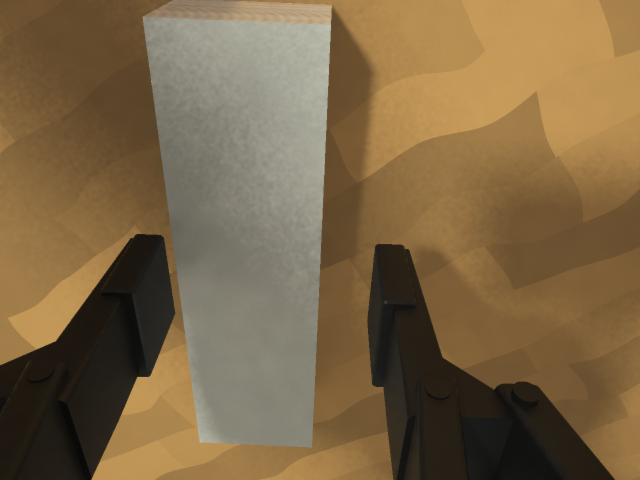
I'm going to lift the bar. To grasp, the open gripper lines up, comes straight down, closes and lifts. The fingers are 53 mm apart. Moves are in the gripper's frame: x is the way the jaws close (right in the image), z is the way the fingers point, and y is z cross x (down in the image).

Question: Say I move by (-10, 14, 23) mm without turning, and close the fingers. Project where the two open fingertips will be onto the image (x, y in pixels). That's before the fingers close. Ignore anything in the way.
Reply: (163, 267) and (331, 274)

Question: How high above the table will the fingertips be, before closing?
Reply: 18 mm

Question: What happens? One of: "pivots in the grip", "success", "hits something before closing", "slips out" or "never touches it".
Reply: success

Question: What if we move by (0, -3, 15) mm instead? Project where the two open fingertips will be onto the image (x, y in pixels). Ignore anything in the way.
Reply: (182, 236) and (368, 244)

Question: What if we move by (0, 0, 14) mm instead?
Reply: (183, 247) and (367, 254)
